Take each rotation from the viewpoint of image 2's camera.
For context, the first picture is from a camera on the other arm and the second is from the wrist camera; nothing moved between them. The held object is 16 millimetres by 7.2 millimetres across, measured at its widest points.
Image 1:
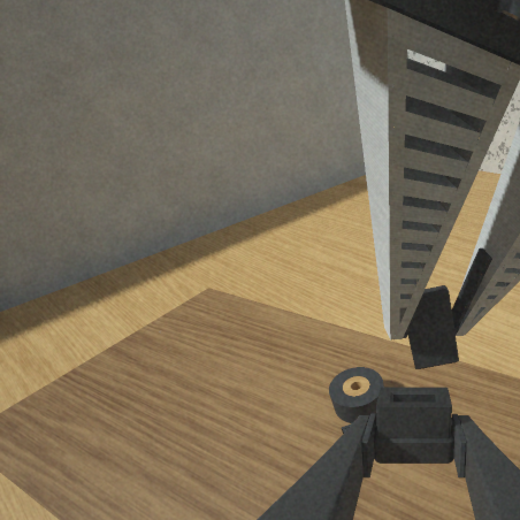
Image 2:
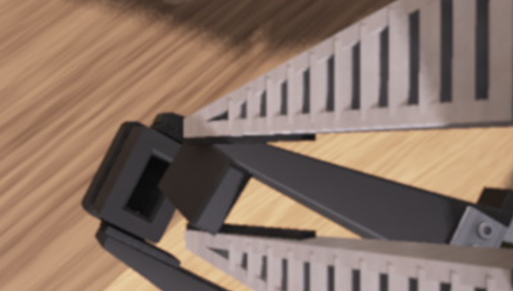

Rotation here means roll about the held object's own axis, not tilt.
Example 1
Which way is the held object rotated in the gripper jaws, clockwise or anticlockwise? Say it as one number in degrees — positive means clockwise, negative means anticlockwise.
26.9

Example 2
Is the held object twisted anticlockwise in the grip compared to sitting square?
no
